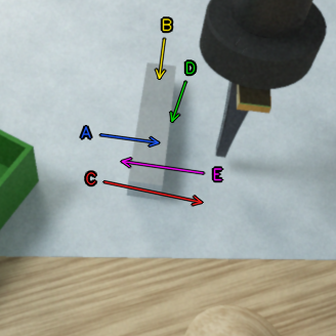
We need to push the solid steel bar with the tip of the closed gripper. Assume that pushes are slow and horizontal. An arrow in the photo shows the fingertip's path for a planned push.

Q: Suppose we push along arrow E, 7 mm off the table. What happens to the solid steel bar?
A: It slides, and turns clockwise by about 30° (seen from above).
